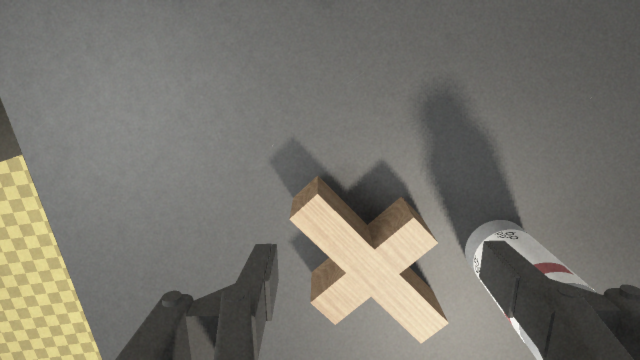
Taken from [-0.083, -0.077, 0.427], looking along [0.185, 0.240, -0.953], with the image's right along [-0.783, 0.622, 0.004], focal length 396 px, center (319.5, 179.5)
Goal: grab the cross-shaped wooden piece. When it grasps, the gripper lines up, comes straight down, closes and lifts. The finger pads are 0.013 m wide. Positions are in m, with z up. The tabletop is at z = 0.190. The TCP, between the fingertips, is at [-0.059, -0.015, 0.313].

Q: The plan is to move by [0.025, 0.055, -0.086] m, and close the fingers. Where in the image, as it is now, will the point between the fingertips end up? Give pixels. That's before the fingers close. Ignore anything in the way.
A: [377, 277]

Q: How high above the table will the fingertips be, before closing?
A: 0.037 m

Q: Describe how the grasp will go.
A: The fingers miss it, and close on air.

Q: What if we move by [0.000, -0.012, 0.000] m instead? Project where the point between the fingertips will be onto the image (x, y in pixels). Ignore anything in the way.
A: [358, 233]

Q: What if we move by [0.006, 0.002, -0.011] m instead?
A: [364, 258]

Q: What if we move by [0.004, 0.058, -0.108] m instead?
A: [403, 243]

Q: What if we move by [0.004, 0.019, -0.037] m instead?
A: [385, 253]

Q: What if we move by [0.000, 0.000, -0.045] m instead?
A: [363, 209]

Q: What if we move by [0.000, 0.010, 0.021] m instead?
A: [411, 322]
